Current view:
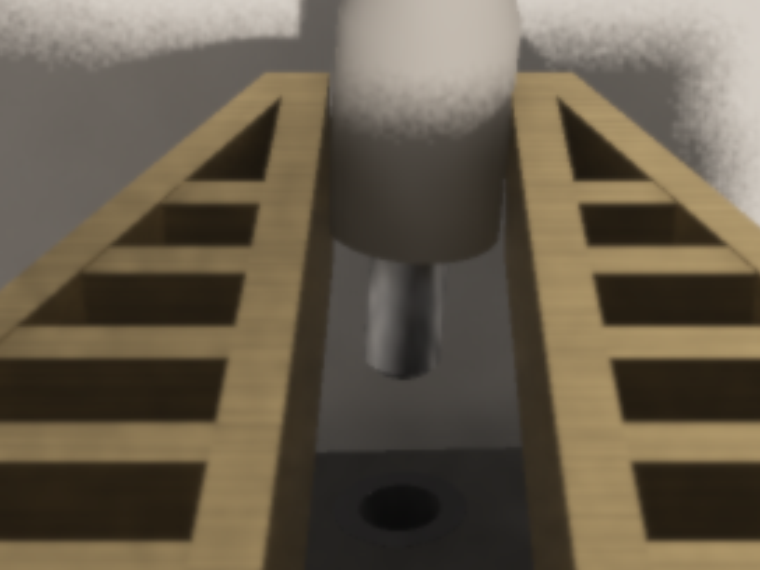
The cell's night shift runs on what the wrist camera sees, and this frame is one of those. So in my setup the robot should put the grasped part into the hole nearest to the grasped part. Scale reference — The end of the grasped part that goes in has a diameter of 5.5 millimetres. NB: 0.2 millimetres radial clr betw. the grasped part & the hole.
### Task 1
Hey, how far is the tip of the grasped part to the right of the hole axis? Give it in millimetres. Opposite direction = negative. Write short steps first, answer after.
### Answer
Leading end at [400, 366], hole at [400, 508]
Gap along the axis ≈ 9.7 mm
Pushed straight in, it lands at [404, 482]
Its miss has a component of 5.8 px to the right
Scale that way ≈ 13.71 px/mm
Offset = 5.8 / 13.71 = 0.4 mm
Answer: +0.4
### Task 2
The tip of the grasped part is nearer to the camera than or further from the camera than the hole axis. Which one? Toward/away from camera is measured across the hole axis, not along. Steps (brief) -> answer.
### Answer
Leading end at [400, 366], hole at [400, 508]
Gap along the axis ≈ 9.7 mm
Pushed straight in, it lands at [404, 482]
Its miss has a component of 25.5 px further from the camera
Scale that way ≈ 7.5 px/mm
Offset = 25.5 / 7.5 = 3.4 mm
Answer: Further
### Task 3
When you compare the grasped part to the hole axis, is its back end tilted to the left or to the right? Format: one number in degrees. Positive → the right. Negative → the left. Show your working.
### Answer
Leading end at [400, 366]
20 mm back along its center line: [422, 104]
If it were straight, that would be at [391, 103]
The difference has a component of 31.2 px to the right
At about 14.87 px/mm, that's 31.2 / 14.87 = 2.1 mm
Its back end leans asin(2.1 / 20) = 6° that way, so its leading end points to the left
Answer: +6
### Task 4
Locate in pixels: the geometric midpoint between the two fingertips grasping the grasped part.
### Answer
[419, 166]
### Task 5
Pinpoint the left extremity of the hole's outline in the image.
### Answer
[358, 509]
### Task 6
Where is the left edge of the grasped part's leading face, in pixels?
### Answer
[374, 364]
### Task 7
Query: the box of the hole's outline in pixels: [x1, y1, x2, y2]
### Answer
[358, 485, 441, 531]
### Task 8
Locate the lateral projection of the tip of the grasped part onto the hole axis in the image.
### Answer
[395, 389]
